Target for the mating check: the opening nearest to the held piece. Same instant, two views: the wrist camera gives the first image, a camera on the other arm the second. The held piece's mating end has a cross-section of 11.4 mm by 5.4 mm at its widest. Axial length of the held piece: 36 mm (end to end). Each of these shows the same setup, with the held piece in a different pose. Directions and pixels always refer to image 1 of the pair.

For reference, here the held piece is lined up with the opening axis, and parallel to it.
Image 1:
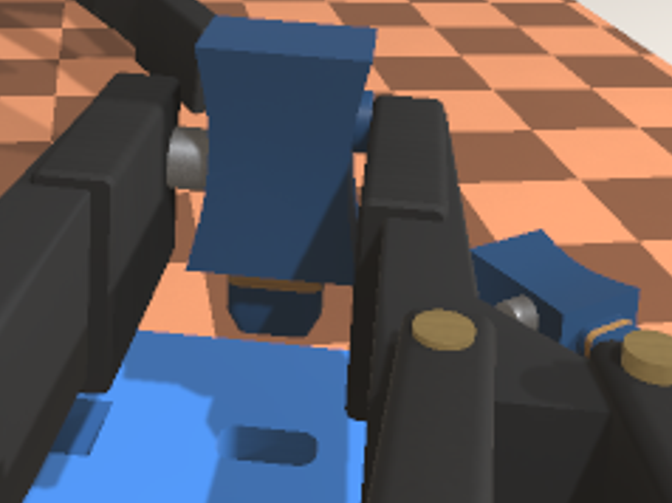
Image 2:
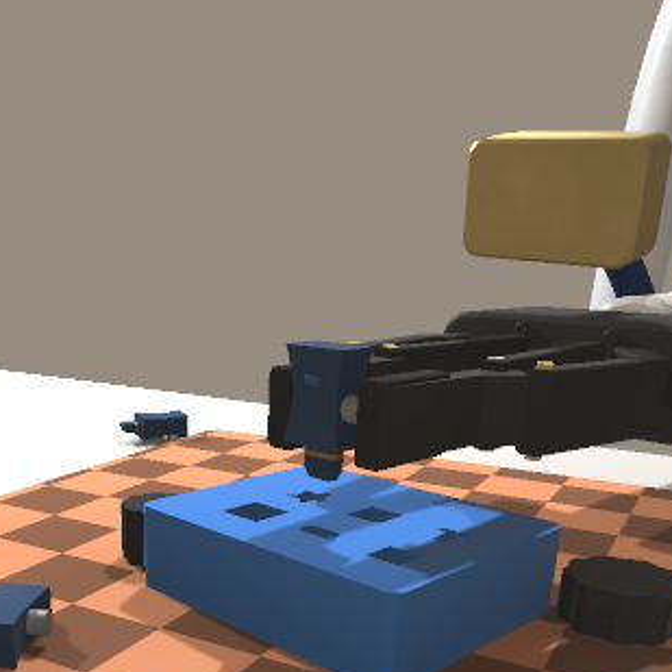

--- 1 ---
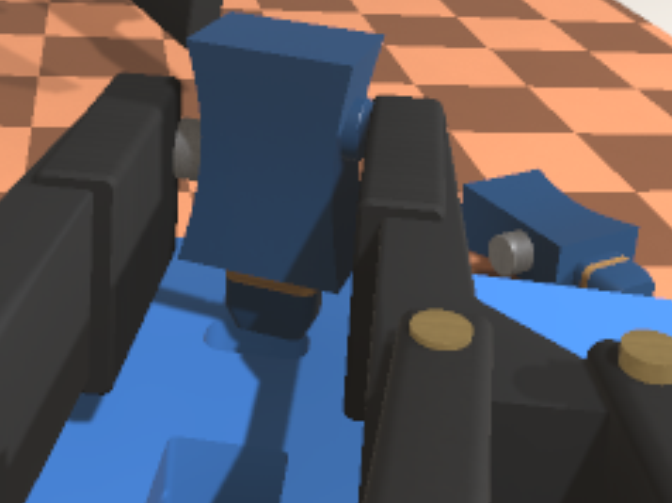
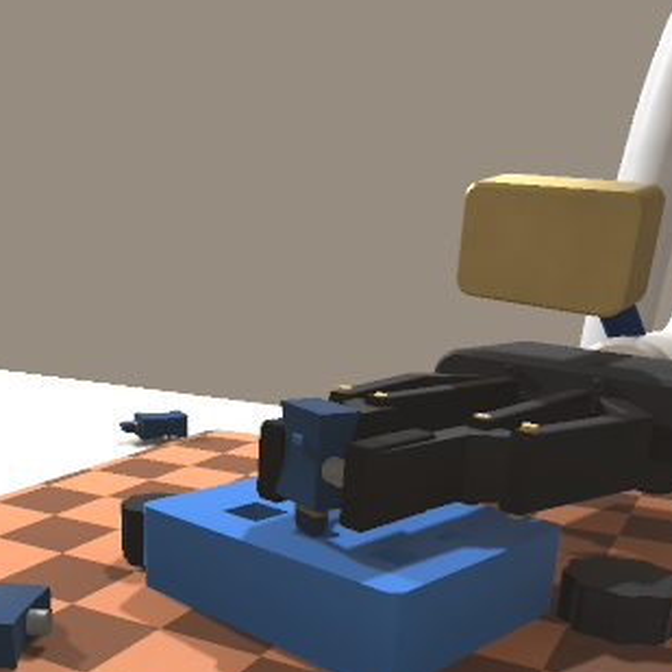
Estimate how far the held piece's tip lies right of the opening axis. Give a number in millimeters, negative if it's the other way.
1.6

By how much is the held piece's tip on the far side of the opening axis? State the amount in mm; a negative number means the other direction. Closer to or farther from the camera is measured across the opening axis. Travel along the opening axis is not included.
2.6

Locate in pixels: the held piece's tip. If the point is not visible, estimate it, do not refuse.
(271, 325)

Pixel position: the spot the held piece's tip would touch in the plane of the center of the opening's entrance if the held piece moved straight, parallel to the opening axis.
(271, 328)

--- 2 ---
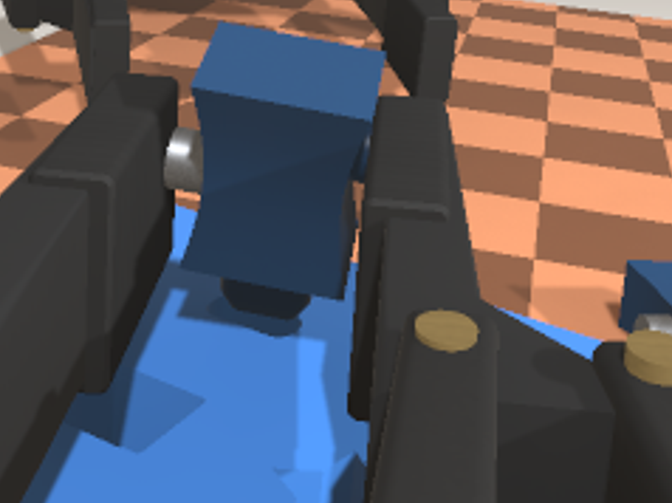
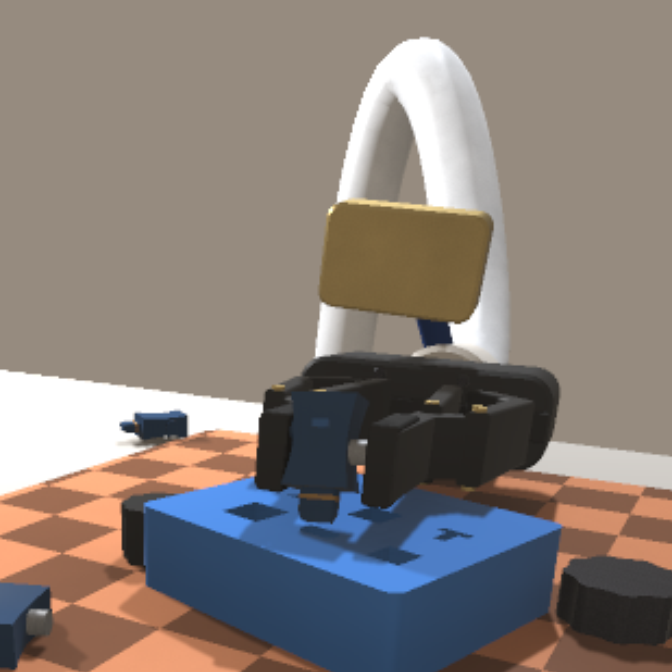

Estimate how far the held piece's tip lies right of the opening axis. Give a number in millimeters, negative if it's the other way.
1.2

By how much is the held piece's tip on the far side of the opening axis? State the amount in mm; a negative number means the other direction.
-1.2

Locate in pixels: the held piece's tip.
(265, 302)

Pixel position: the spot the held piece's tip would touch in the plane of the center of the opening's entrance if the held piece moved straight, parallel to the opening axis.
(263, 321)
